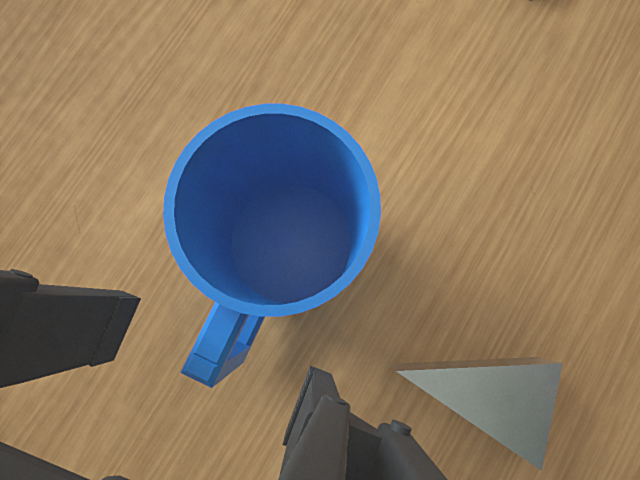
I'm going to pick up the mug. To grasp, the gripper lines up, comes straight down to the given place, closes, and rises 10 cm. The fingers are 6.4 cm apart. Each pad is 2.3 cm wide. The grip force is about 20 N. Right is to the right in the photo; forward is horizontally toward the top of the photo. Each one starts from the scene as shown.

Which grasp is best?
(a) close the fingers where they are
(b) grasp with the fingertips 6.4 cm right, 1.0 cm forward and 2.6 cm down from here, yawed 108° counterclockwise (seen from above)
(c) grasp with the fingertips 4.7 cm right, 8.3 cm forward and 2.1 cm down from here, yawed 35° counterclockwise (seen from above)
(a)

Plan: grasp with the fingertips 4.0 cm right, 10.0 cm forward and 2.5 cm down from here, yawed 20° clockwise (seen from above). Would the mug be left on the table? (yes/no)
yes

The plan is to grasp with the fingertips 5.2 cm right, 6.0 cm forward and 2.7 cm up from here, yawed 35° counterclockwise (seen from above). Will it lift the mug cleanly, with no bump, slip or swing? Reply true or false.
false
